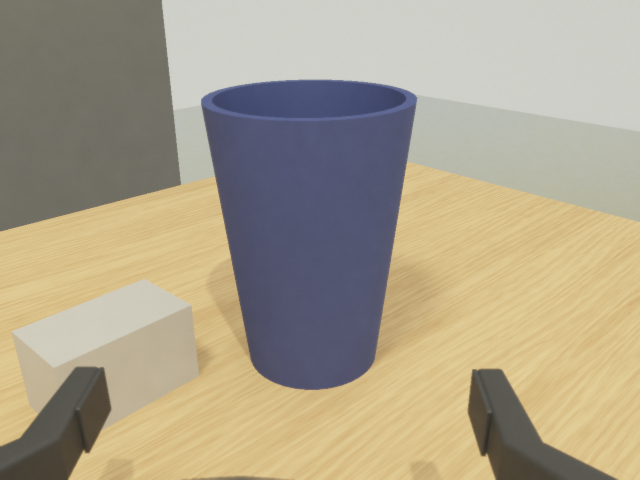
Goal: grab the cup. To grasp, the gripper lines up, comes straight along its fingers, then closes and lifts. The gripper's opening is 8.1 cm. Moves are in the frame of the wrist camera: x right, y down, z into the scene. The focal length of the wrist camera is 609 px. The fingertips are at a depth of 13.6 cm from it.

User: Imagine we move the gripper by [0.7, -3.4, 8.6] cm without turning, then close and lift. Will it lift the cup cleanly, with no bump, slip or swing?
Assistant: Yes
